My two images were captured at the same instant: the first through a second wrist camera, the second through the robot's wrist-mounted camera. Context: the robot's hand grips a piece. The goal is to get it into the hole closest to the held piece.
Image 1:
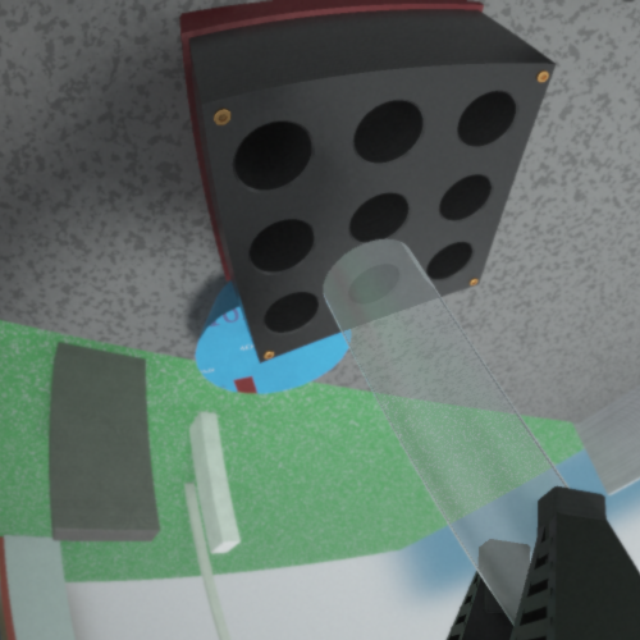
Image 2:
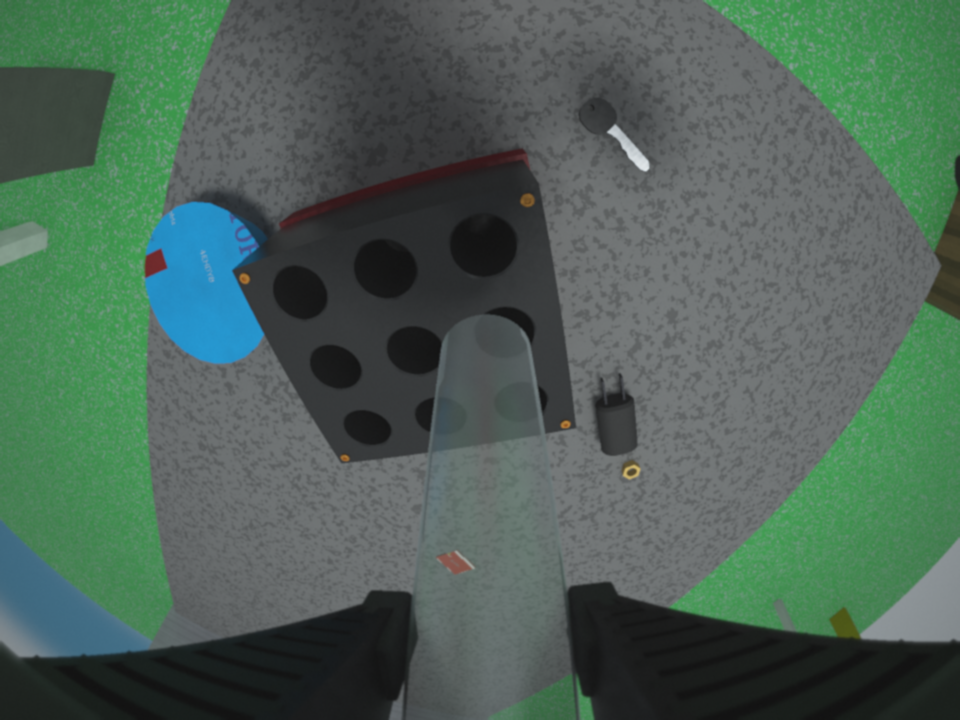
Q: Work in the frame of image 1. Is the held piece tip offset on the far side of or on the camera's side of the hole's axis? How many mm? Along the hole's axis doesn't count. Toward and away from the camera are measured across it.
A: Far side, 5 mm
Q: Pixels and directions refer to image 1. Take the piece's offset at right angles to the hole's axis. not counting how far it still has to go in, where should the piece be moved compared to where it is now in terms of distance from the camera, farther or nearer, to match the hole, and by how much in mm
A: nearer, 5 mm
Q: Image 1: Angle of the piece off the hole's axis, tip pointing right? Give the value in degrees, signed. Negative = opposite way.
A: 0
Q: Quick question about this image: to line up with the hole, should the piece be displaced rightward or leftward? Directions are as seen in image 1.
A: It should be displaced leftward.
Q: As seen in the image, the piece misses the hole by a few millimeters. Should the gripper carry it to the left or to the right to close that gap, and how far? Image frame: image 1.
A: To the left, 9 mm
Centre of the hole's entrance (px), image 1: [274, 158]
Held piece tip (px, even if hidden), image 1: [367, 273]
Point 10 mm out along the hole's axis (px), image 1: [281, 175]
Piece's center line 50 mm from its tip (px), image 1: [463, 436]
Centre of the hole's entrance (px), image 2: [483, 247]
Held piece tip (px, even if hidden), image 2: [485, 351]
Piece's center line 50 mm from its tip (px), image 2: [488, 496]
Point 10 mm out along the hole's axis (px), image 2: [483, 256]
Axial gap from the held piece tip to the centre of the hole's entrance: 57 mm
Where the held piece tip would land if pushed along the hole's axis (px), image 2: [484, 270]
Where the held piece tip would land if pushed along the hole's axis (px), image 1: [303, 156]
